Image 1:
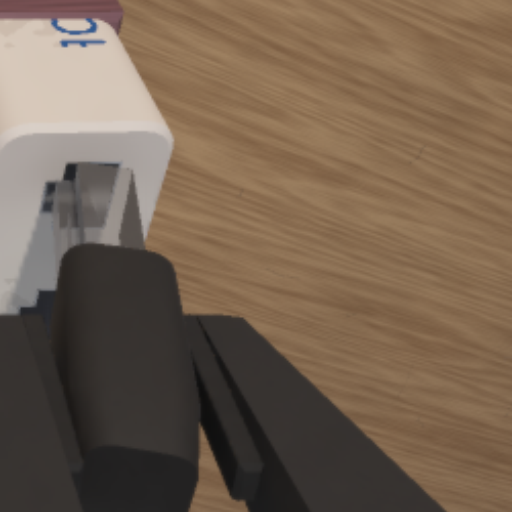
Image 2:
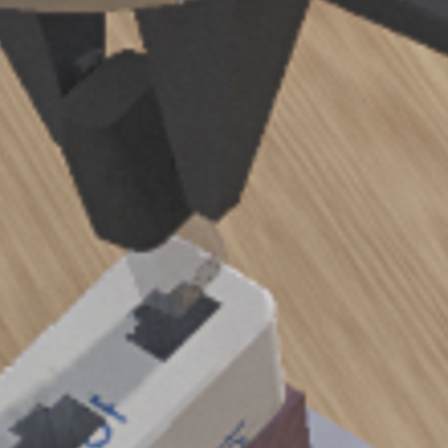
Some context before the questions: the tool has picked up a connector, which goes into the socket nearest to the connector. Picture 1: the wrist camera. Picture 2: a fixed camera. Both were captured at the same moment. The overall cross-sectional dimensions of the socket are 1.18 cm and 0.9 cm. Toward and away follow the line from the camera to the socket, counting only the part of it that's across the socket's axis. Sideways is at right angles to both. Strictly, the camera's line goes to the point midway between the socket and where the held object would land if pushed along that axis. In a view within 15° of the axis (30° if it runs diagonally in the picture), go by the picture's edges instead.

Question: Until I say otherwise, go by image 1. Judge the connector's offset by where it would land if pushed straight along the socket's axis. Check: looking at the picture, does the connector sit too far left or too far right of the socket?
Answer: Too far right
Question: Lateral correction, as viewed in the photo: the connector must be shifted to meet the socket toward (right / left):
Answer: Left
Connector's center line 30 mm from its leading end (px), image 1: (124, 424)
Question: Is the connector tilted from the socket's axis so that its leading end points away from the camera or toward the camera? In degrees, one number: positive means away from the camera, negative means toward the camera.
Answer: +7
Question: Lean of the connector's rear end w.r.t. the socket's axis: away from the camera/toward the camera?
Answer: Toward
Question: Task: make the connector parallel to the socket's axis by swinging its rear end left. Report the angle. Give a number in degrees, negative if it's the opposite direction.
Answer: -13
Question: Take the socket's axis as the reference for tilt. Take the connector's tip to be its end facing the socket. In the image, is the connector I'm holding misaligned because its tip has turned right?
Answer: Yes
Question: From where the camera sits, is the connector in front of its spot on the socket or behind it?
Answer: in front
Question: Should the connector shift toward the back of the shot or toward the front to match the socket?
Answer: Toward the back
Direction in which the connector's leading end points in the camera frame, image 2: [0.17, 0.76, 0.63]
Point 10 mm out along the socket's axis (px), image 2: (166, 278)
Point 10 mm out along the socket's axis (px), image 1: (111, 259)
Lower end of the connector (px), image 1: (98, 198)
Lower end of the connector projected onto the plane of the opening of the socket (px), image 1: (88, 174)
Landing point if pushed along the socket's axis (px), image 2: (190, 301)
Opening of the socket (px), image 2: (173, 321)
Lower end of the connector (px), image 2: (187, 284)
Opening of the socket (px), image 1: (85, 196)
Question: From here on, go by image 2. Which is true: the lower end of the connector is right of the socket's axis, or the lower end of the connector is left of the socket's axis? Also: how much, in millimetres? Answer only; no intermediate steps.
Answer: Right, 2.7 mm
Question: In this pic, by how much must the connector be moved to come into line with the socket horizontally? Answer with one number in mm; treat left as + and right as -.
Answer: +2.7 mm
